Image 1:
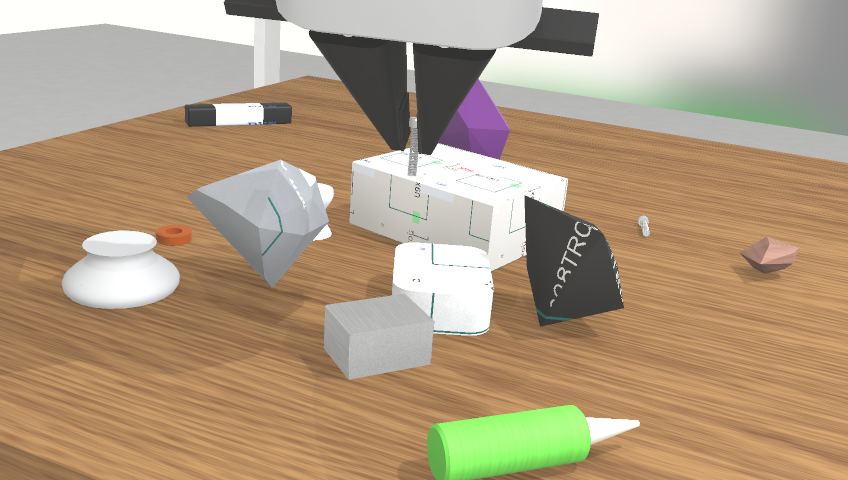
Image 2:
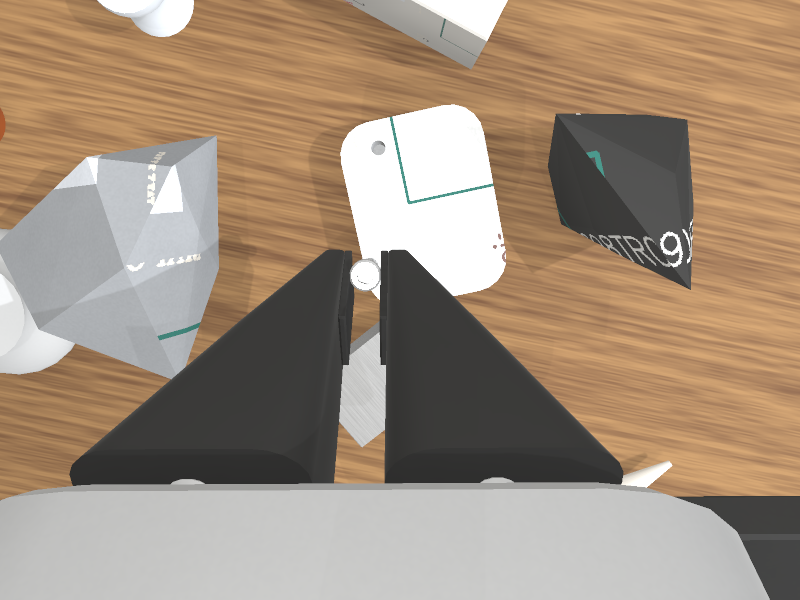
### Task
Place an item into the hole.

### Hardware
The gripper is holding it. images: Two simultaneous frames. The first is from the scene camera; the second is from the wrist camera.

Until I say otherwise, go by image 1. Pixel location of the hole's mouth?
(420, 248)

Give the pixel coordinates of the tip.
(411, 175)

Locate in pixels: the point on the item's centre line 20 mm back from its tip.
(416, 128)

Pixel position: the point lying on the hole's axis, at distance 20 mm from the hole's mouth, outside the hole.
(423, 209)

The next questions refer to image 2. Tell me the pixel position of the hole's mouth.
(378, 147)

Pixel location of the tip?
(370, 266)

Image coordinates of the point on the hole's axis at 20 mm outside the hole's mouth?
(375, 142)

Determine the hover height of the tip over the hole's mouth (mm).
44.7 mm

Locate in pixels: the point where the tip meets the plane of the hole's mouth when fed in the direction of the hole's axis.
(377, 249)

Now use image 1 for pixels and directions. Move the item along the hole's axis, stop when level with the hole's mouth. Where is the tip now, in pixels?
(404, 272)

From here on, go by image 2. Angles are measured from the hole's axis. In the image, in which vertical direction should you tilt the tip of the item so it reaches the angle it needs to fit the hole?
Up

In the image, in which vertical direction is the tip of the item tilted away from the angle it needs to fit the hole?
Down

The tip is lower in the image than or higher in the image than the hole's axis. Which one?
lower

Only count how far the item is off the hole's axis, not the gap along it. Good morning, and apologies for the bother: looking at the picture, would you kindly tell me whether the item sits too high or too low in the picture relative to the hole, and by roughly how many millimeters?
Too low, by 30.5 mm

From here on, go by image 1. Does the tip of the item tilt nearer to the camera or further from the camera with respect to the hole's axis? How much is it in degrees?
nearer, 2°

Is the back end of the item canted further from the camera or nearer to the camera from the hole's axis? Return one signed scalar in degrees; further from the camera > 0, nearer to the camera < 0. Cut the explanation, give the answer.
+2
